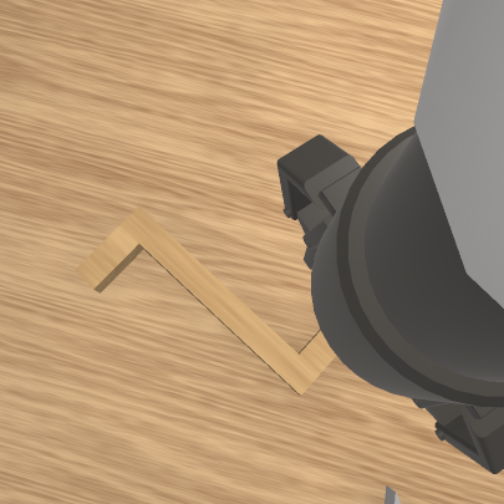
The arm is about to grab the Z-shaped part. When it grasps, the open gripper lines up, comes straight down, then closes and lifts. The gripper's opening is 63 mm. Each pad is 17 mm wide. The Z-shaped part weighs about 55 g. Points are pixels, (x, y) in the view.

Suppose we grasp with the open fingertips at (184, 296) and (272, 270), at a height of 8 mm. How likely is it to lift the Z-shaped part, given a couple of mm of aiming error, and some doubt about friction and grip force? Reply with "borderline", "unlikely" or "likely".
borderline
